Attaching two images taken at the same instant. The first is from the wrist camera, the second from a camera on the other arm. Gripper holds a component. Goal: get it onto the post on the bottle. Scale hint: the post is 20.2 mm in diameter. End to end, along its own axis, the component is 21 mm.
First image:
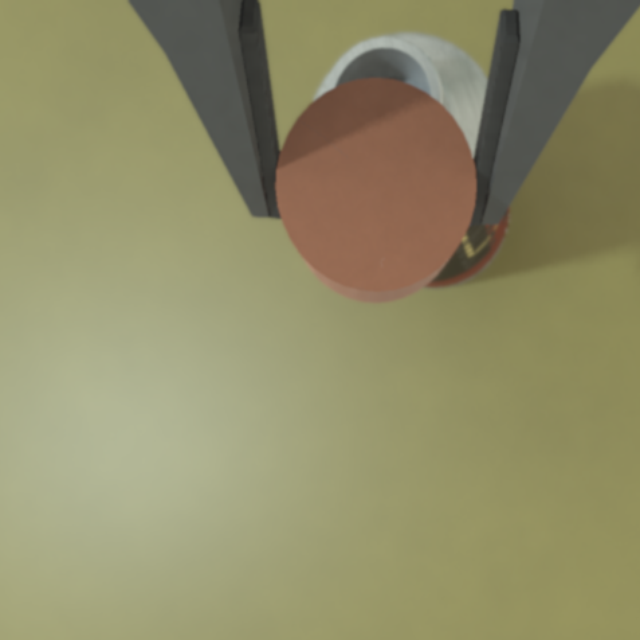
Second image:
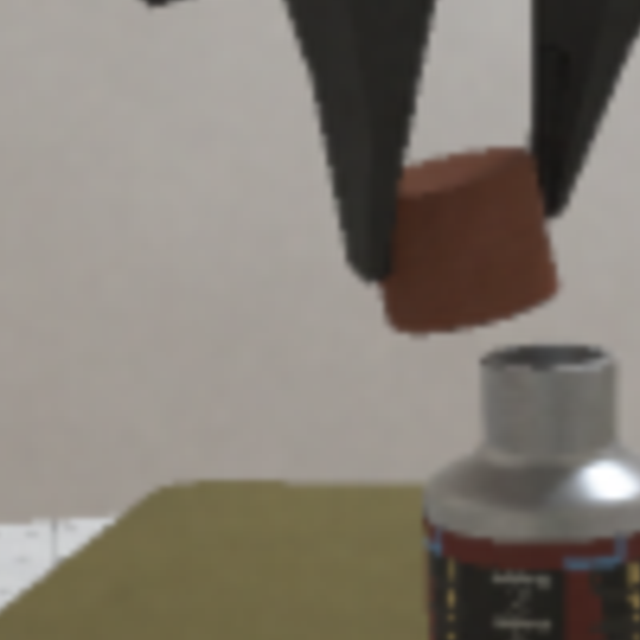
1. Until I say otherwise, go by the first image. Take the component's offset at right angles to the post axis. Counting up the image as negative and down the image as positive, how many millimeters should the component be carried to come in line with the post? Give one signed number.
-18.9 mm
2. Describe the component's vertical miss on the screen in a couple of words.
Too far down
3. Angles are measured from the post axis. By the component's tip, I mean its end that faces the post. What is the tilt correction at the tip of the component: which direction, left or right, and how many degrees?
Right, 11°
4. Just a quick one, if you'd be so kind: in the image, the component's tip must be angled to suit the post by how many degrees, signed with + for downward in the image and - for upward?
+2°
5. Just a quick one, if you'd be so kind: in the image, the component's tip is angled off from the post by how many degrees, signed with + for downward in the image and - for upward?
-2°
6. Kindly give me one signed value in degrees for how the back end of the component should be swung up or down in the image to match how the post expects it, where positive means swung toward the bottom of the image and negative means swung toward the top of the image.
-2°
